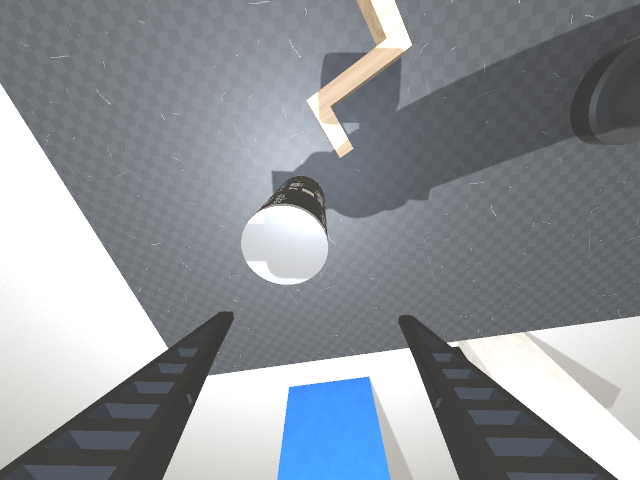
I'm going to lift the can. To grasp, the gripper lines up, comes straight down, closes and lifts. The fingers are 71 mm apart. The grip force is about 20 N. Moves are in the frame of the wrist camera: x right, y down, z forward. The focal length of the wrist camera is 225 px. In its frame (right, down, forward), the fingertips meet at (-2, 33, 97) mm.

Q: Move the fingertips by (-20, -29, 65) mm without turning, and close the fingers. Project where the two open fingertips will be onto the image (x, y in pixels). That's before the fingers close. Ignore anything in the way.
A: (240, 244) and (339, 246)

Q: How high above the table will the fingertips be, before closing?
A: 111 mm

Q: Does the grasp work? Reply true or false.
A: true
